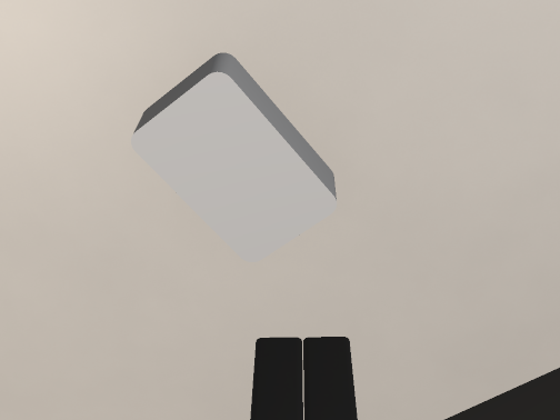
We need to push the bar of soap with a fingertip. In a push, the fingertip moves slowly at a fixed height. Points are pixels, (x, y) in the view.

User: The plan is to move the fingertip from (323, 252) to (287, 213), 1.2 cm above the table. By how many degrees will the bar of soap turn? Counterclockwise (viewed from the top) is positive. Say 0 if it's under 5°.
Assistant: 0
